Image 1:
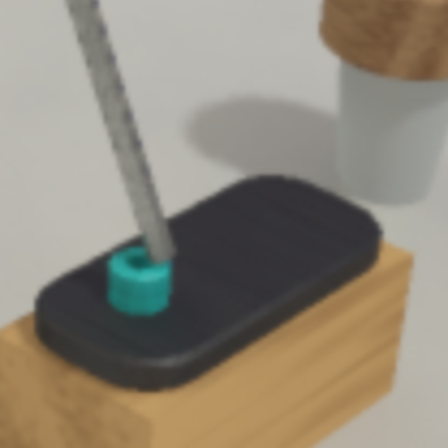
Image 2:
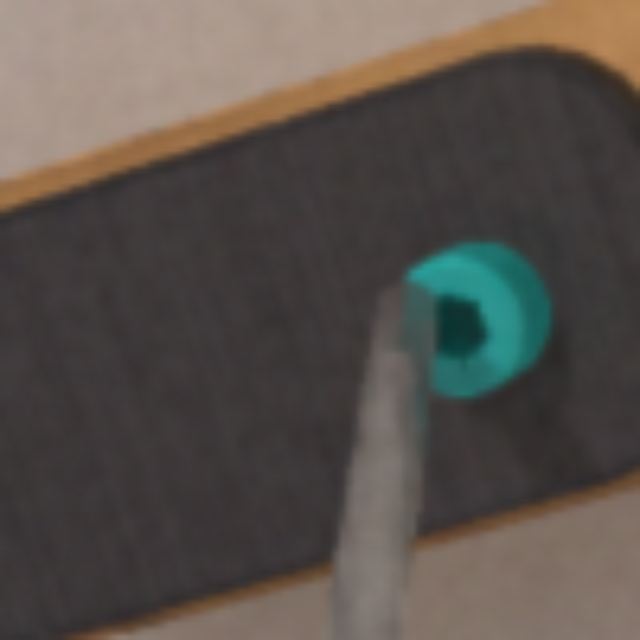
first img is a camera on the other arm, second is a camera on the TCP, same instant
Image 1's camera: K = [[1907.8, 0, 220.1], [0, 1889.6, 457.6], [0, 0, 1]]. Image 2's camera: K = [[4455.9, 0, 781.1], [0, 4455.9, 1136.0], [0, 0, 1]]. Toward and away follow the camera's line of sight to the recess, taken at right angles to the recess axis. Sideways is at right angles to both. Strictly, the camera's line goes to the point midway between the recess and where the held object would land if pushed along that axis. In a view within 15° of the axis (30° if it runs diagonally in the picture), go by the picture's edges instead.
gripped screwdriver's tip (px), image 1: (162, 257)
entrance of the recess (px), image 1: (140, 261)
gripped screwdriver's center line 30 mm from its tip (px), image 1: (83, 5)
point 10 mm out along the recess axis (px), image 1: (145, 180)
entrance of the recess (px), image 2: (454, 328)
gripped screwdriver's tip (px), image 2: (408, 307)
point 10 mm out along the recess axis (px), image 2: (384, 368)
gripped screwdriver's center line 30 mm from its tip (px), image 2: (374, 557)
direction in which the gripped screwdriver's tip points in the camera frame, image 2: [-0.03, -0.50, 0.86]
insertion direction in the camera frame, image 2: [0.25, -0.34, 0.91]
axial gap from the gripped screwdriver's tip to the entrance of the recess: 0.6 mm
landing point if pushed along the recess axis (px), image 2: (412, 305)
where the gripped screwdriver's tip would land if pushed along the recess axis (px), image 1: (161, 261)
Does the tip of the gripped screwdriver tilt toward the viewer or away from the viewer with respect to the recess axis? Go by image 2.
away
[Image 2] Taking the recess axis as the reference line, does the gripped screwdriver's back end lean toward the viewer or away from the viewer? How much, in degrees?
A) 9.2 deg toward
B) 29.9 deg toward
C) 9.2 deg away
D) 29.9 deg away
A
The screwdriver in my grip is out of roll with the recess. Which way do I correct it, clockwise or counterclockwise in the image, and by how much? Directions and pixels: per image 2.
Counterclockwise, by 21.3°.
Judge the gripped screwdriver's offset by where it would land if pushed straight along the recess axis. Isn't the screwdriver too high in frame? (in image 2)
Yes
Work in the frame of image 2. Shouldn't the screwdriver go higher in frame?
No
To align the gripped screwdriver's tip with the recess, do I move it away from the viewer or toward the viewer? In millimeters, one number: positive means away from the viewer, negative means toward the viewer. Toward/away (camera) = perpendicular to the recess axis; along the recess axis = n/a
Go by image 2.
-1.3
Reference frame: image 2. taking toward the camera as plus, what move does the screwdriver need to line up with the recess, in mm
+1.3 mm
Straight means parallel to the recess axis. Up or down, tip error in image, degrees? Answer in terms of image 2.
Up 16.0°
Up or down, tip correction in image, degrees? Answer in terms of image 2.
Down 16.0°
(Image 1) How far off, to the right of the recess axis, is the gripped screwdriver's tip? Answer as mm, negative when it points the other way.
2.2
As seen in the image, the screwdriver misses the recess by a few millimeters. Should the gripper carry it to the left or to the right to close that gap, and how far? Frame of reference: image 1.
To the left, 2.2 mm
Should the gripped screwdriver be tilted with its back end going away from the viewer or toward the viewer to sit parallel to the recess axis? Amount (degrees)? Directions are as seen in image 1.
away, 0.5 deg
